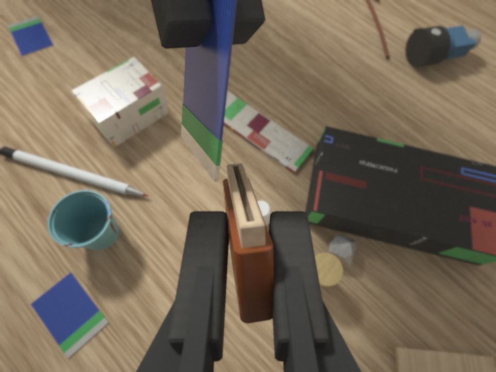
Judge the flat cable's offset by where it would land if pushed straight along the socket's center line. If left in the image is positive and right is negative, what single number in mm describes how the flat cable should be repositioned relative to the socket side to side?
-10.3 mm

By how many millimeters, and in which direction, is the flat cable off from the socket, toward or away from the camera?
13.3 mm away from the camera

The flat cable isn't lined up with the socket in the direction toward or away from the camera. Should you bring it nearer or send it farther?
Nearer

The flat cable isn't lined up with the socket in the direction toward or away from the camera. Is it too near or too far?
Too far

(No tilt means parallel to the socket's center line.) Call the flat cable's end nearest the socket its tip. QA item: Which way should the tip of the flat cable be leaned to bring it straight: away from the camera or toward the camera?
The tip should be leaned 3.9° toward the camera.

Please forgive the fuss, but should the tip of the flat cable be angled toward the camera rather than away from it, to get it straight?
Yes

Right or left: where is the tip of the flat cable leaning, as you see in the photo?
left

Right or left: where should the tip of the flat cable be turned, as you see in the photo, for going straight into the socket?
right

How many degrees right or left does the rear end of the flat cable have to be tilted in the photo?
10.7° left.

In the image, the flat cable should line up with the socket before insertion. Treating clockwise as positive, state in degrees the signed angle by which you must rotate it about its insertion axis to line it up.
+17.6°
